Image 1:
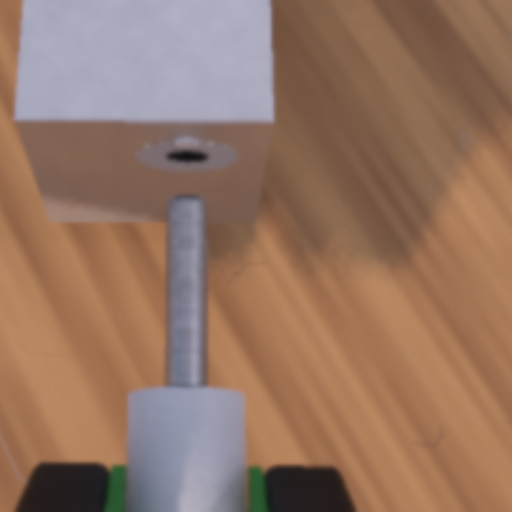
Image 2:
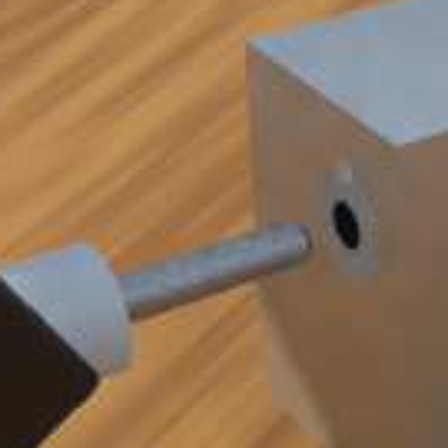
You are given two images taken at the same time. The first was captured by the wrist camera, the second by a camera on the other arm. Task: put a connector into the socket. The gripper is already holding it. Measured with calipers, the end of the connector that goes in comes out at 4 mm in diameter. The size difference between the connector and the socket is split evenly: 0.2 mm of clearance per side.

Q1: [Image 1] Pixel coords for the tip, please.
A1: x=187, y=198
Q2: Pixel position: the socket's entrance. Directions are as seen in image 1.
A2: x=187, y=156
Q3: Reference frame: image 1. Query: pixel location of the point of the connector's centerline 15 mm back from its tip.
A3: x=186, y=360
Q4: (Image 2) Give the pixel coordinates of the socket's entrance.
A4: x=346, y=225
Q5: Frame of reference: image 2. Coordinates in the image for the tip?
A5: x=302, y=239
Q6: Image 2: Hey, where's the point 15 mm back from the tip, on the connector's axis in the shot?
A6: x=136, y=295
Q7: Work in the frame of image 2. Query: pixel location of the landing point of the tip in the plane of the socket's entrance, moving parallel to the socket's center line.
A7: x=346, y=224
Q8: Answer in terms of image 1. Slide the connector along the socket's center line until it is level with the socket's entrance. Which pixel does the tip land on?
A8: x=187, y=156
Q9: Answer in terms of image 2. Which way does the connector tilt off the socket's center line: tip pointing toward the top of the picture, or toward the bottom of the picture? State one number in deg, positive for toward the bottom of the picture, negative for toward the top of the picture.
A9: 0
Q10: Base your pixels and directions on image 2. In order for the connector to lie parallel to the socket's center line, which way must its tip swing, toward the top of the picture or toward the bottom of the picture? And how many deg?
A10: 0 degrees
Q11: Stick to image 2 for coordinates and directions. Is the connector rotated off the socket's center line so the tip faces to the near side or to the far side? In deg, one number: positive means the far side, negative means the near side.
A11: 0
